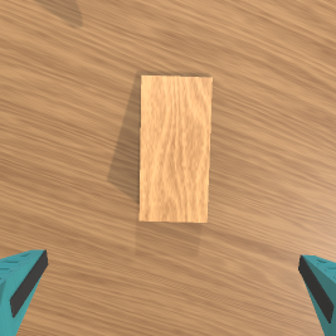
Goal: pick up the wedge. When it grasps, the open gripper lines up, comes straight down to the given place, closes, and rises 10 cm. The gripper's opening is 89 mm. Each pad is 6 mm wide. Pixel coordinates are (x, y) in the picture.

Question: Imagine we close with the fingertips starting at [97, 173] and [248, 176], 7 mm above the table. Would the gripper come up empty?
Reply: No.
